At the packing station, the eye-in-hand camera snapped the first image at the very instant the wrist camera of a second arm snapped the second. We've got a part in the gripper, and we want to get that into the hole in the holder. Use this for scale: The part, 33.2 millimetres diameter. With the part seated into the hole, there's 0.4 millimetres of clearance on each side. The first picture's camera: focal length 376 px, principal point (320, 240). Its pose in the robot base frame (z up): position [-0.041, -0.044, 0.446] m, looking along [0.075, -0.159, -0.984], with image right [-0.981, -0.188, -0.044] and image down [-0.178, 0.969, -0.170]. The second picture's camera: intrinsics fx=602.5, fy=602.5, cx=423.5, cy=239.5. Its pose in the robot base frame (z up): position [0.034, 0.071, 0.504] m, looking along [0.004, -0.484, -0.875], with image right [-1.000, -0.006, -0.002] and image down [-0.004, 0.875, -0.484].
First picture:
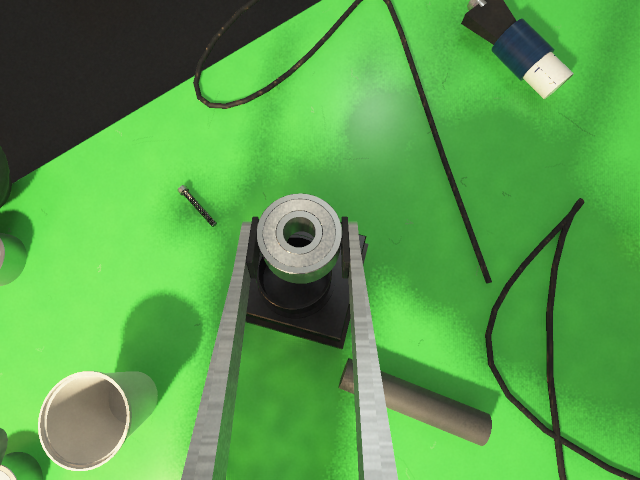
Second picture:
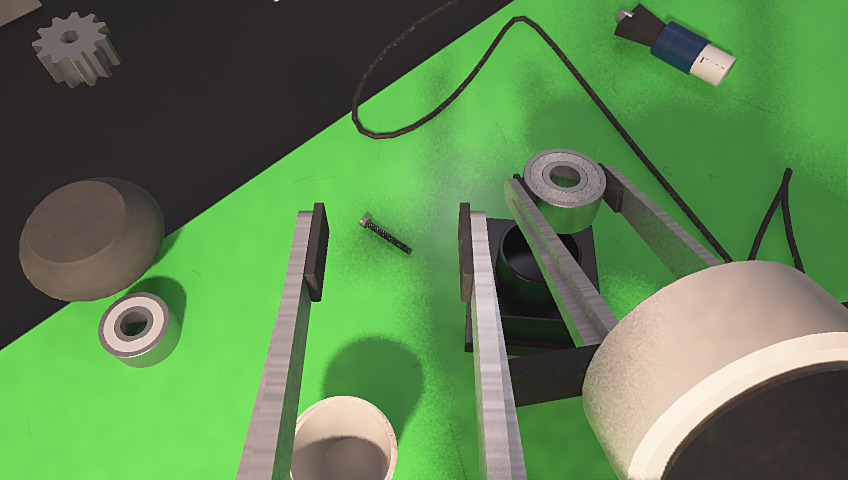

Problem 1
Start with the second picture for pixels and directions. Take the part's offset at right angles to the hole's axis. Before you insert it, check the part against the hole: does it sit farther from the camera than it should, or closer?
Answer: Farther
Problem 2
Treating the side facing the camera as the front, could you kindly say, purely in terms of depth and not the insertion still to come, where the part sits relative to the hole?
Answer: Behind it
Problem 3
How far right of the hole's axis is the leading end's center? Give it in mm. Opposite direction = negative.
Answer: 1.7
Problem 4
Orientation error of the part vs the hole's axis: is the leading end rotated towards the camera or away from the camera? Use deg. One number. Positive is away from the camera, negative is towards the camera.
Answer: -1
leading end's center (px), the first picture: (301, 245)
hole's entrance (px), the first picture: (293, 270)
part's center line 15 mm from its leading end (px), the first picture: (299, 233)
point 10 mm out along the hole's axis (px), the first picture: (291, 265)
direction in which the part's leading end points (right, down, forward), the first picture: [0.00, 0.33, 0.94]
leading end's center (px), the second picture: (557, 203)
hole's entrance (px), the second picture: (540, 249)
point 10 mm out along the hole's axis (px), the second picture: (544, 235)
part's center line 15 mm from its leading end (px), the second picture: (564, 178)
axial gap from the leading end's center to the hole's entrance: 24.3 mm
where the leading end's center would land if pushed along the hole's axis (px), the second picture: (547, 238)
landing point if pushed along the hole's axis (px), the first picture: (303, 260)
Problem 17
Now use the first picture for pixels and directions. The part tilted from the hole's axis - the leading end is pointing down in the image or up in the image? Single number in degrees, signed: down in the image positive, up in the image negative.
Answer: 1
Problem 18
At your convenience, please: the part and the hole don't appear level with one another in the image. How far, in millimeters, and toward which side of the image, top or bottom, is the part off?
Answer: Toward the top, 5.2 mm
